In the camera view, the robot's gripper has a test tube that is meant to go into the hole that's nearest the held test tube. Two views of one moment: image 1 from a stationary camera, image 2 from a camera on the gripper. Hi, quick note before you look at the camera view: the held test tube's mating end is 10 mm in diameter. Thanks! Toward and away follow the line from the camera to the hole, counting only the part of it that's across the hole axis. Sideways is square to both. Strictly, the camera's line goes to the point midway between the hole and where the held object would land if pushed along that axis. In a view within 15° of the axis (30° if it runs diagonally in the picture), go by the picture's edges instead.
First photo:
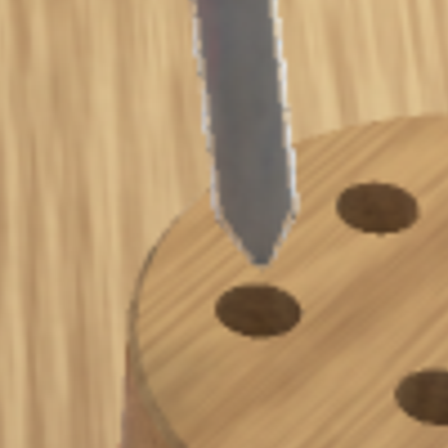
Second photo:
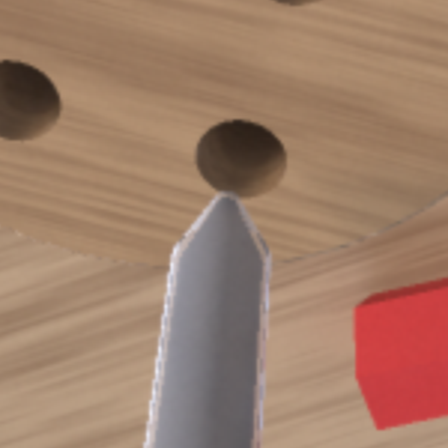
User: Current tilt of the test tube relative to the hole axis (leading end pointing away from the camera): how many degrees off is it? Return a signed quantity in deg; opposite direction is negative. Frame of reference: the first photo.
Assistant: 7
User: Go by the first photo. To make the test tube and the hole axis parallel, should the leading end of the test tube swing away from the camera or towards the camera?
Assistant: Towards
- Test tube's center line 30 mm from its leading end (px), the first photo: [241, 77]
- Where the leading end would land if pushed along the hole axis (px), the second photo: [242, 159]
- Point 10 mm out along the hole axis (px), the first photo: [264, 244]
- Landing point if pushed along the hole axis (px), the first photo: [258, 310]
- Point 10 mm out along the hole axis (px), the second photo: [220, 214]
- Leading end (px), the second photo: [226, 199]
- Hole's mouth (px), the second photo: [241, 159]
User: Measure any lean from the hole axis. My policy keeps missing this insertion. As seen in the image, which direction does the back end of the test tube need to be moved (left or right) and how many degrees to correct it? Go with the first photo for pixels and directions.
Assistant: Right, 8 degrees
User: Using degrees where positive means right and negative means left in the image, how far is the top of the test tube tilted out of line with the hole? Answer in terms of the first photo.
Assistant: -8°
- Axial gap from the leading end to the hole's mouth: 7.3 mm
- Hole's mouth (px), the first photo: [258, 310]
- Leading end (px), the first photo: [262, 262]
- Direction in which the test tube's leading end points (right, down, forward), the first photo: [0.11, 0.61, 0.78]
